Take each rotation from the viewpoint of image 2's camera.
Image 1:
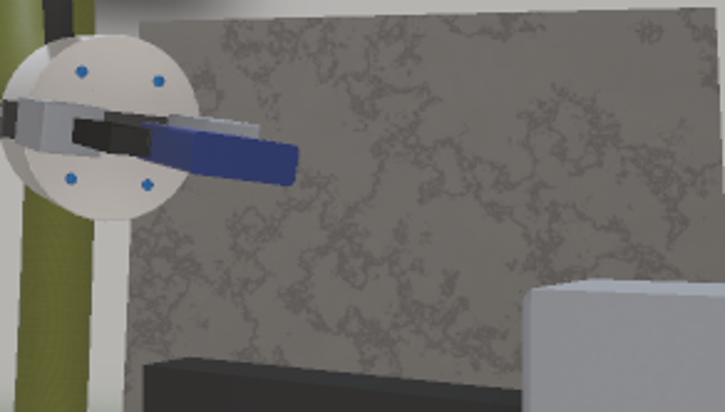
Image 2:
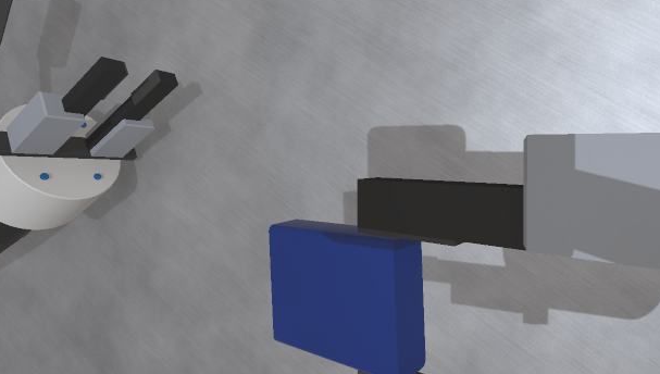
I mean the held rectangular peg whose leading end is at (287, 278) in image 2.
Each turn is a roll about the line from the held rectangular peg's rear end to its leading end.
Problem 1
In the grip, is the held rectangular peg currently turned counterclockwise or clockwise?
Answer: counterclockwise

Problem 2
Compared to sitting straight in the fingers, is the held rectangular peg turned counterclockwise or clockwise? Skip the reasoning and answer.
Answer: counterclockwise
